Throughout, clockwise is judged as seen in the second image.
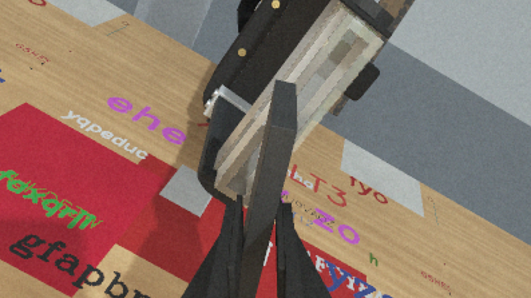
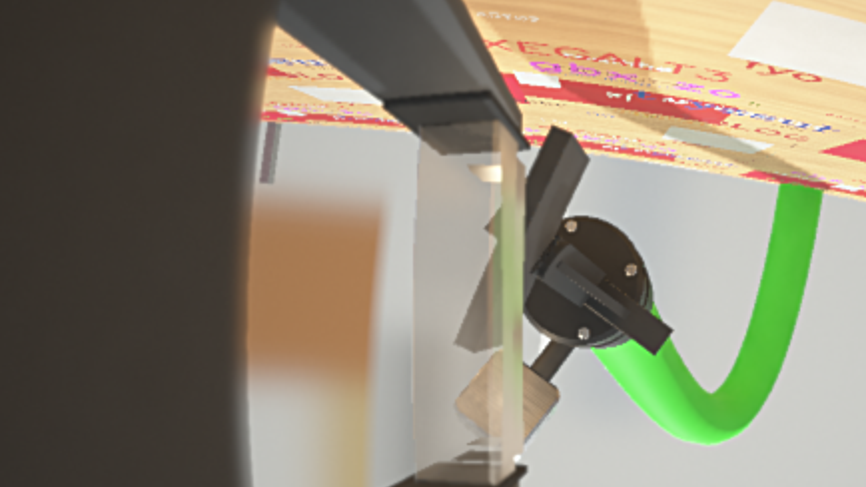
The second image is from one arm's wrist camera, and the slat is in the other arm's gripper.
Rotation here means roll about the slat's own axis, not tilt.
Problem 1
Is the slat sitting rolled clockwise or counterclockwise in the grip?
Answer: counterclockwise
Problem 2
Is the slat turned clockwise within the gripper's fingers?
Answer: no
